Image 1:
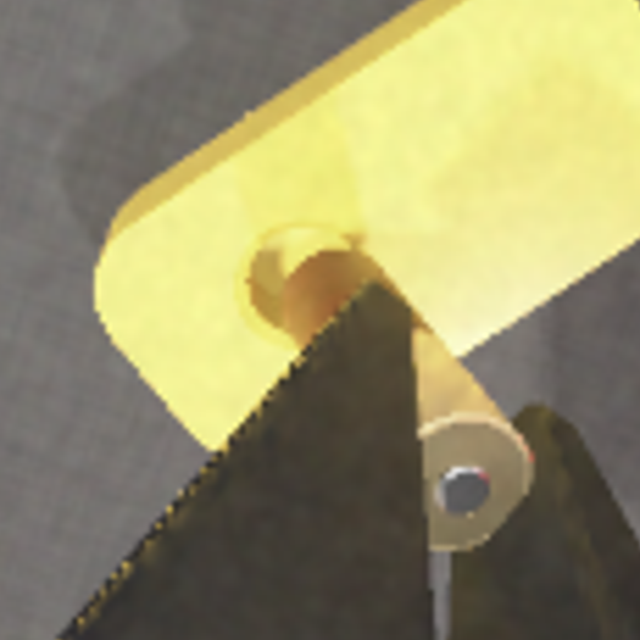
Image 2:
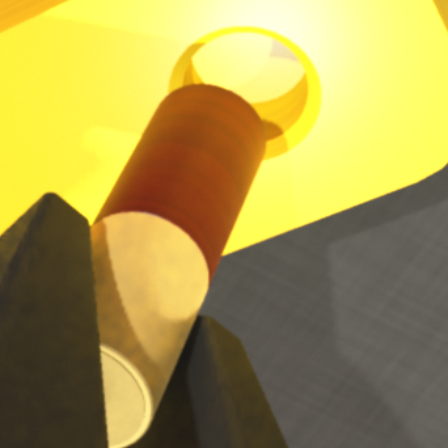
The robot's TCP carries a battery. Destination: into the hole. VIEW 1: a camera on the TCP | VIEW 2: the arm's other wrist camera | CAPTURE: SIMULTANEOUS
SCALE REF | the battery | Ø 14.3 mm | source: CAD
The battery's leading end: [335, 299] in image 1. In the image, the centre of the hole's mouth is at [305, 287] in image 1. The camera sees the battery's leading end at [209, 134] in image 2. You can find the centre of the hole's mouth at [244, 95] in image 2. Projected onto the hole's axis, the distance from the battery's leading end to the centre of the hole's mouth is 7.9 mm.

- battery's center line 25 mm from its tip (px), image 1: [387, 377]
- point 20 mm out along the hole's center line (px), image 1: [311, 353]
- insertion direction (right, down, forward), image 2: [0.14, -0.55, 0.83]

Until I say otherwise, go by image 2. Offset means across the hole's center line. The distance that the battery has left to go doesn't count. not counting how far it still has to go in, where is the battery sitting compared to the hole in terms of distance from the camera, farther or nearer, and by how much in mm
farther, 2 mm

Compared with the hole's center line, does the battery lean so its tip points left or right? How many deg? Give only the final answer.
9 degrees right

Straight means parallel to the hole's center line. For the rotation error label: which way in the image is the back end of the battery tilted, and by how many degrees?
Left, 9°
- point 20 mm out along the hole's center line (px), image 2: [233, 178]

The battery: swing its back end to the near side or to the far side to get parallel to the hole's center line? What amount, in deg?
3 degrees to the near side

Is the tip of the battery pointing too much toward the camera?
Yes
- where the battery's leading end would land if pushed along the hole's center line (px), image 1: [331, 275]
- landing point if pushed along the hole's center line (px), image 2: [214, 103]
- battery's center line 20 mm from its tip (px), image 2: [165, 224]

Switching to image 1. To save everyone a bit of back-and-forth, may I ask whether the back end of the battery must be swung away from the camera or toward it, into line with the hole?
Away

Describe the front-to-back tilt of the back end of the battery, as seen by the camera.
Leaning toward the camera
